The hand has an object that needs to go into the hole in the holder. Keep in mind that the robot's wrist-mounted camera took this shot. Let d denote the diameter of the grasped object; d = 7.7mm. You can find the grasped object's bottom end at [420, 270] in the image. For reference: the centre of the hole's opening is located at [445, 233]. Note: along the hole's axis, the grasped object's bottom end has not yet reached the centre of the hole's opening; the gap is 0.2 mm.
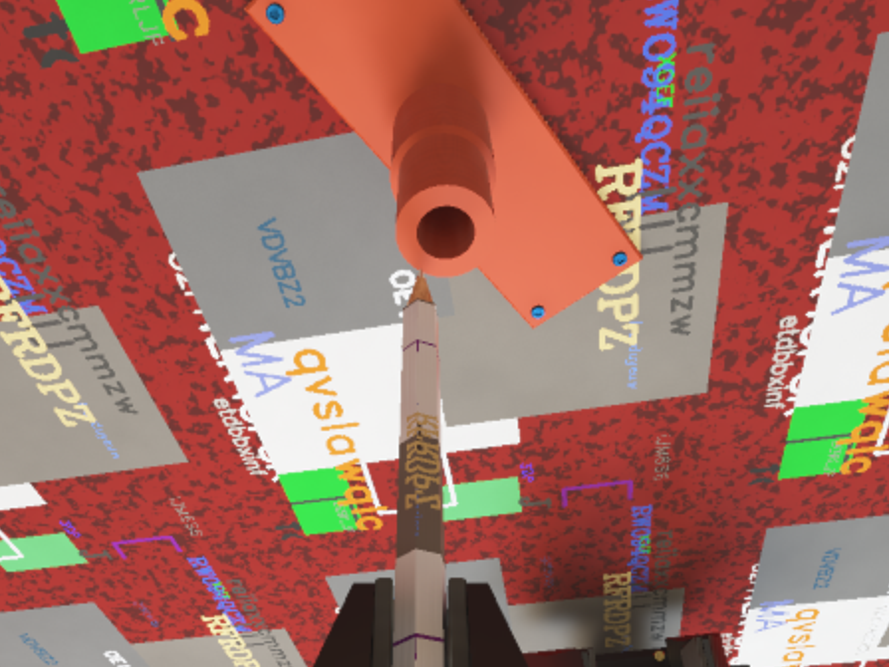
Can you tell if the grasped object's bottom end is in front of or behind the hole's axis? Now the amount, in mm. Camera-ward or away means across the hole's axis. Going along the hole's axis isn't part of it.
9.0 mm behind

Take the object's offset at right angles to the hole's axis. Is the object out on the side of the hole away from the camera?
Yes

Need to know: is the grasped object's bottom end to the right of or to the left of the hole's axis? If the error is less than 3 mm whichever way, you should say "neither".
left

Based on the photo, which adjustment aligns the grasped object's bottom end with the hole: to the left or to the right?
right

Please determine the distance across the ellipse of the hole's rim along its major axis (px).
59

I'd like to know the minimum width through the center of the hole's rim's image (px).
53

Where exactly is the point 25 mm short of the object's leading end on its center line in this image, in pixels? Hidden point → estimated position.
[420, 336]

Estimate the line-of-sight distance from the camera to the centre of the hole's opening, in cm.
16.5 cm

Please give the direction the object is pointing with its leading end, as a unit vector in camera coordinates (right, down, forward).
[0.00, -0.69, 0.72]

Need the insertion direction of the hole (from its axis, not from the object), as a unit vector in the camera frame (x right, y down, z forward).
[0.00, -0.69, 0.72]

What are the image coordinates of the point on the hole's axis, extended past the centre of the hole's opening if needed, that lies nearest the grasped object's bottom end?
[445, 233]

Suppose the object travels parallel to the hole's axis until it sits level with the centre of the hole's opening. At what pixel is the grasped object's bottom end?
[420, 270]
